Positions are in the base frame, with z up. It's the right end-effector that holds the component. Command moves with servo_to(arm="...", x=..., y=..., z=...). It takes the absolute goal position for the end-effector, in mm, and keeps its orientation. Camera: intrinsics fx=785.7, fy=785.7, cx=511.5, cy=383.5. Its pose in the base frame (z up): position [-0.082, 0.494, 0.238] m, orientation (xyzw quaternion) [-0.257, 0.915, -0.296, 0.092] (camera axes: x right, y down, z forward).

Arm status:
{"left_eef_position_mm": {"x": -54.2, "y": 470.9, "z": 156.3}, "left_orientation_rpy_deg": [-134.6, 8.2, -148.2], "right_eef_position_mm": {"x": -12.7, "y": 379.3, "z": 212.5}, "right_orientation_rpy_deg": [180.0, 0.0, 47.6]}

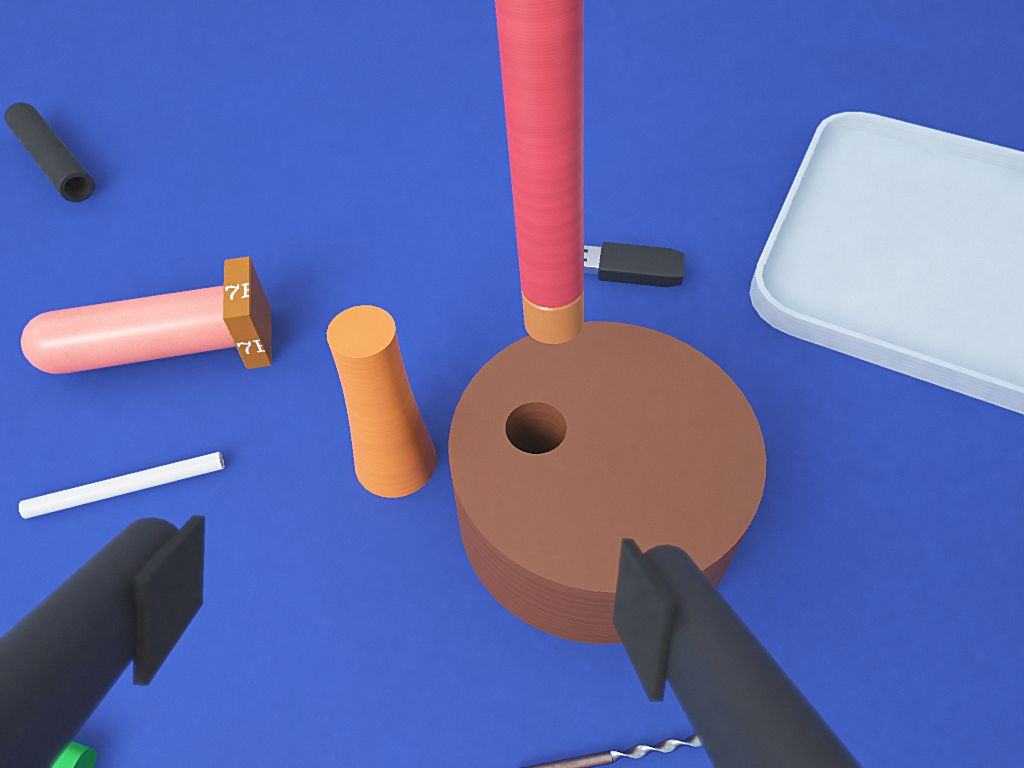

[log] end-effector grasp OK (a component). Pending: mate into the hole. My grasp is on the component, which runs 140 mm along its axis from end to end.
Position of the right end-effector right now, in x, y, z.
{"x": -12.7, "y": 379.3, "z": 212.5}
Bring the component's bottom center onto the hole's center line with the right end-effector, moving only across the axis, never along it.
servo_to(arm="right", x=-10.6, y=384.1, z=212.5)
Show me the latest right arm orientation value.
[180.0, 0.0, 47.6]
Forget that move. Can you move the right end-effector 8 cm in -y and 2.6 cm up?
servo_to(arm="right", x=-12.7, y=299.3, z=238.5)
